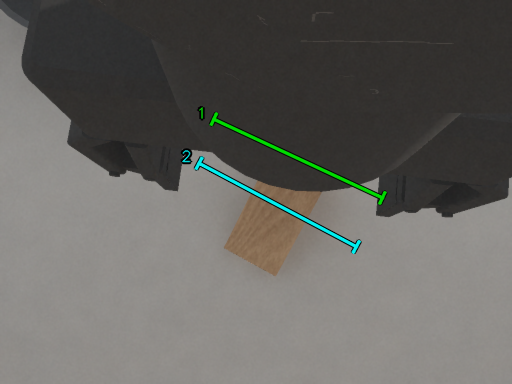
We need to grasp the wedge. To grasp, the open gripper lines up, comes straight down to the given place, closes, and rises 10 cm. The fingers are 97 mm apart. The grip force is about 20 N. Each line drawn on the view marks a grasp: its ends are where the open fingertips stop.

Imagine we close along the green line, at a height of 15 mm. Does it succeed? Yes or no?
Yes
